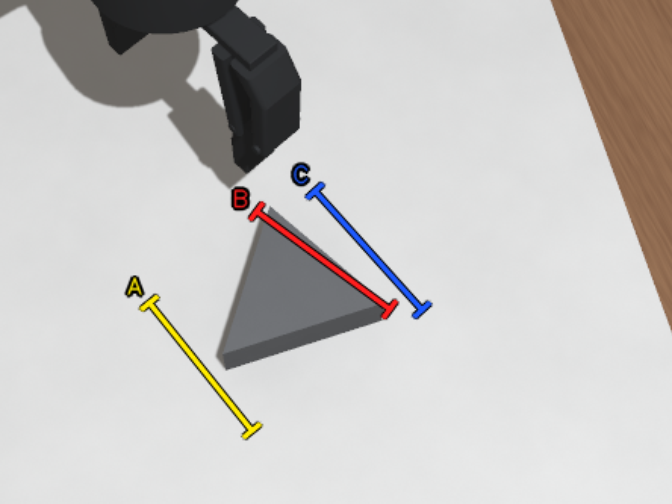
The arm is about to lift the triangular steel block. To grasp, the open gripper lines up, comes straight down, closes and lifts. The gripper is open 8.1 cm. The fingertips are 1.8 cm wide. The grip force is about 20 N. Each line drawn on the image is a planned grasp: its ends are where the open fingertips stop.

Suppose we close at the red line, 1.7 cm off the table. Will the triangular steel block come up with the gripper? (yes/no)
yes
